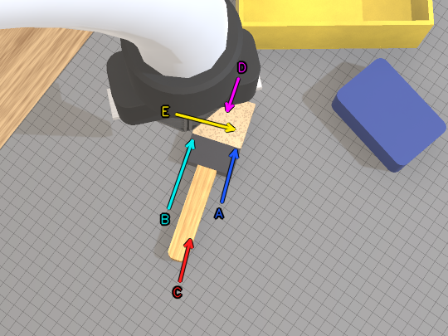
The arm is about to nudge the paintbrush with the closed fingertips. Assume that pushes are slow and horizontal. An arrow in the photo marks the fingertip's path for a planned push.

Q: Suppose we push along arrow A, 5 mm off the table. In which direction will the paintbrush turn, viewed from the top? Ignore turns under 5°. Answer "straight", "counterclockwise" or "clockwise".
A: counterclockwise
